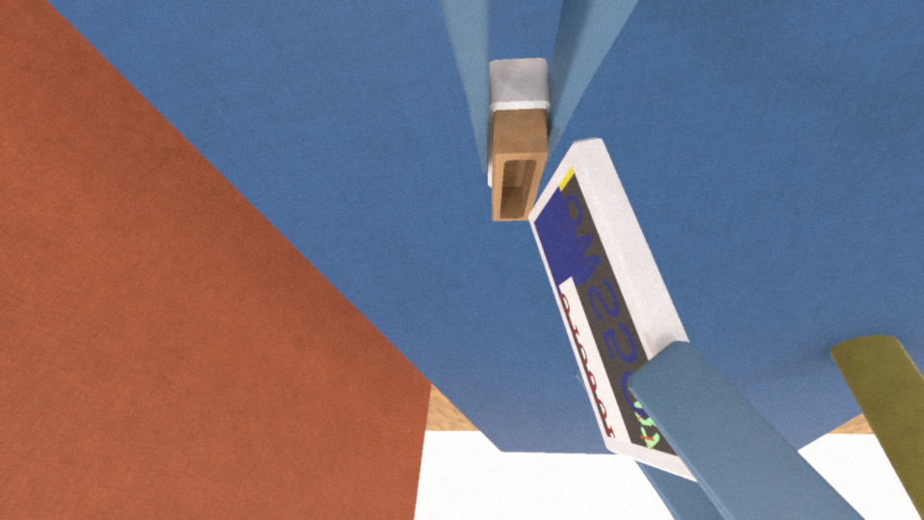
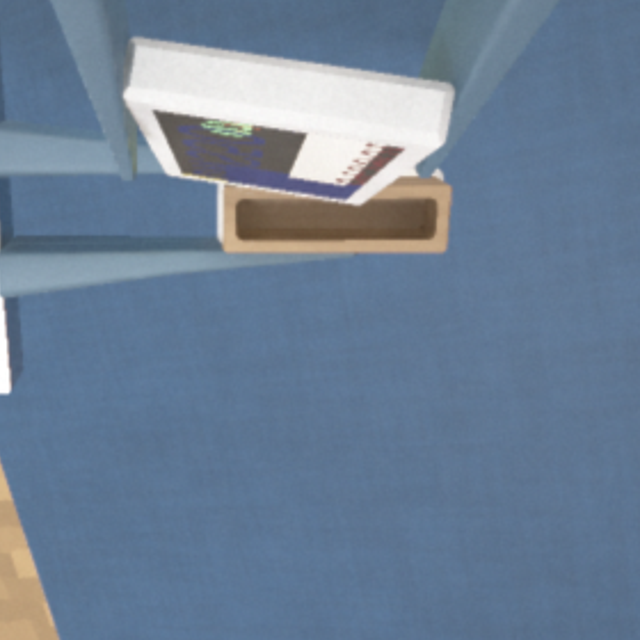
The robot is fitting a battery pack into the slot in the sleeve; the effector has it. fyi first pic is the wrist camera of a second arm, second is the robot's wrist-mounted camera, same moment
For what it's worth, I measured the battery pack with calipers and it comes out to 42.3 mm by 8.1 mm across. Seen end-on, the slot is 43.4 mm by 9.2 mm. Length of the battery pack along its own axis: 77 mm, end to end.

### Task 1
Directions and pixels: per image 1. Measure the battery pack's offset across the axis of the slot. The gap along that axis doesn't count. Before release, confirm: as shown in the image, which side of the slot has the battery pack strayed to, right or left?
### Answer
Right

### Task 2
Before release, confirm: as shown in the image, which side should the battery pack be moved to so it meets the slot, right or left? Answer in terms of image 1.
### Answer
Left

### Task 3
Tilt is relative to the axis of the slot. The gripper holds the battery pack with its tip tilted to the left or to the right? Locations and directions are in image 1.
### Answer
The tip is tilted to the left.

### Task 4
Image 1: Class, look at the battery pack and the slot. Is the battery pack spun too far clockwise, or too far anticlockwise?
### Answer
clockwise

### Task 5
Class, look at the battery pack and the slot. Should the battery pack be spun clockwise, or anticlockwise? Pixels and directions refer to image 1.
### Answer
anticlockwise

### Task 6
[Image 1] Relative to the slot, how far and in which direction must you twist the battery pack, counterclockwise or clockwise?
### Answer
Twist it 9° counterclockwise.

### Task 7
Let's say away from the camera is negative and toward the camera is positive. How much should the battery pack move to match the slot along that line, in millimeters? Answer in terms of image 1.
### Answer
-14 mm

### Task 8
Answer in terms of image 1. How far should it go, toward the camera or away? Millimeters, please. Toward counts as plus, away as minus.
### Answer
-14 mm

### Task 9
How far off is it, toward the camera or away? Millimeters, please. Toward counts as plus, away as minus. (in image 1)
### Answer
+14 mm

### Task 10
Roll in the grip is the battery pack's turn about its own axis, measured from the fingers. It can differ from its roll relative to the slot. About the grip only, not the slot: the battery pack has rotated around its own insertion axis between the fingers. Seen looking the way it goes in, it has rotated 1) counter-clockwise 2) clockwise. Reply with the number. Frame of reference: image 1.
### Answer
2
